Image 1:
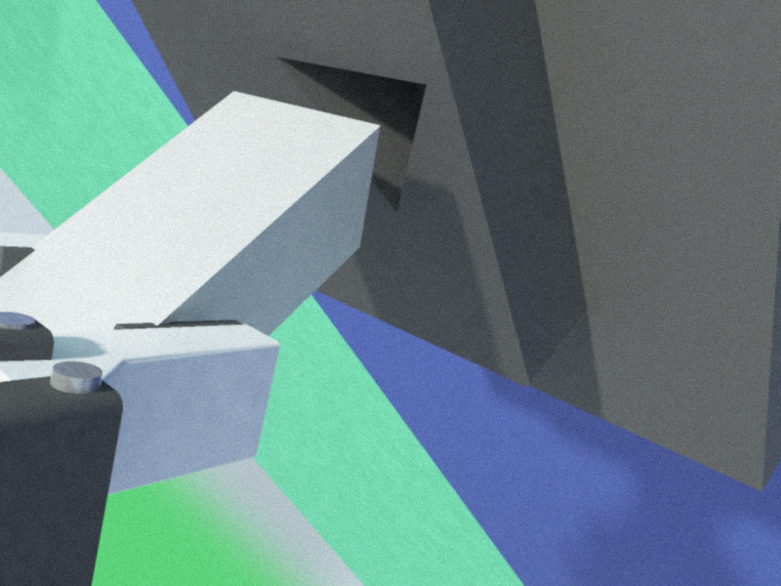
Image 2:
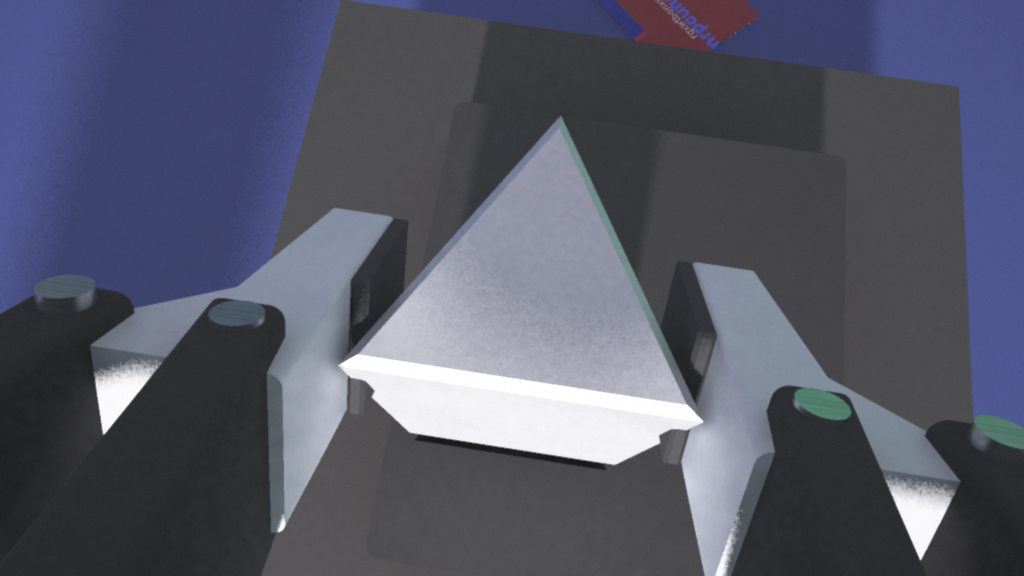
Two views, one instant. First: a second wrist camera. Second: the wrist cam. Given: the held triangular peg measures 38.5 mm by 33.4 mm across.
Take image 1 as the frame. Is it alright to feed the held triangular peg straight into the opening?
Yes. It's lined up and straight, so guide it straight in.
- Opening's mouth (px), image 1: [363, 121]
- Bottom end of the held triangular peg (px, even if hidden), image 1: [326, 154]
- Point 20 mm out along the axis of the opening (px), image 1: [291, 185]
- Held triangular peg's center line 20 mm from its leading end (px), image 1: [250, 222]
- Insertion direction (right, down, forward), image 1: [0.63, -0.65, 0.42]
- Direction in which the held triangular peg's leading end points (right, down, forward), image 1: [0.63, -0.66, 0.42]
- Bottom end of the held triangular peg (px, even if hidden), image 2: [520, 390]
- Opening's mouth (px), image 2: [518, 399]
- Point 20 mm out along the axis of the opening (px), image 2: [521, 382]
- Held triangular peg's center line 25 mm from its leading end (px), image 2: [524, 363]
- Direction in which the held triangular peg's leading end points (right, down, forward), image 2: [-0.01, 0.31, 0.95]
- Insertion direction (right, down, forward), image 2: [-0.02, 0.30, 0.95]
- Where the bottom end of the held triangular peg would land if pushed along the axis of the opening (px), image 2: [518, 399]
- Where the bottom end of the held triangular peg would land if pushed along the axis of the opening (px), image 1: [363, 122]
